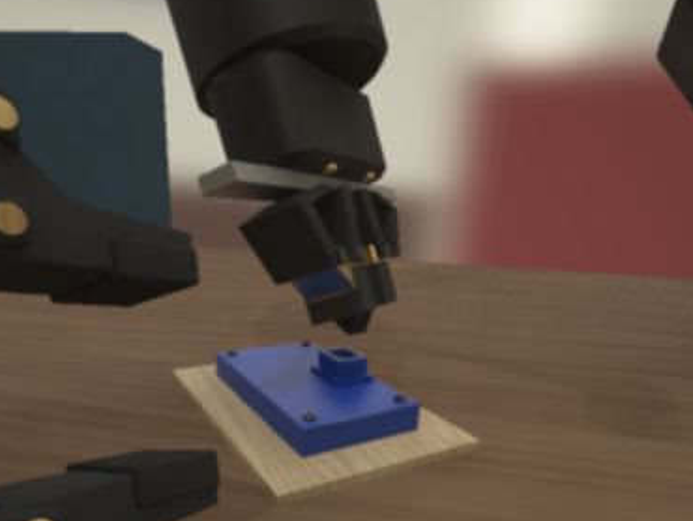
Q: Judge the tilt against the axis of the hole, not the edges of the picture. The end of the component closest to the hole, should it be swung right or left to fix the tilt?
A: It should be swung right.
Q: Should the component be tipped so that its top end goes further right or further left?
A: left
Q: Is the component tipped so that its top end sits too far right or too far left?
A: right
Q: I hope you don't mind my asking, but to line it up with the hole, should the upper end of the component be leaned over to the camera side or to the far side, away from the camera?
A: Far side
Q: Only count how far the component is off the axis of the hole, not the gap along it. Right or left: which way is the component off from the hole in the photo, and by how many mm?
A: Right, 1.7 mm
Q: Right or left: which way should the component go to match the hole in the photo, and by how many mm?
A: Left, 1.7 mm
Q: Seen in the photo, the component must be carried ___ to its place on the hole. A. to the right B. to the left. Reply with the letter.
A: B
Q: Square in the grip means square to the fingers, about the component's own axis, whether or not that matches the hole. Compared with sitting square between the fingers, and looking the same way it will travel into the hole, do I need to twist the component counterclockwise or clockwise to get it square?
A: counterclockwise
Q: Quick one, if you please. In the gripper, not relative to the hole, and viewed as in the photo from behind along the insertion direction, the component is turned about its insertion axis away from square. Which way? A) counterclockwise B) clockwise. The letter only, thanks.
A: B
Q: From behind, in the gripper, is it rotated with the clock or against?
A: with
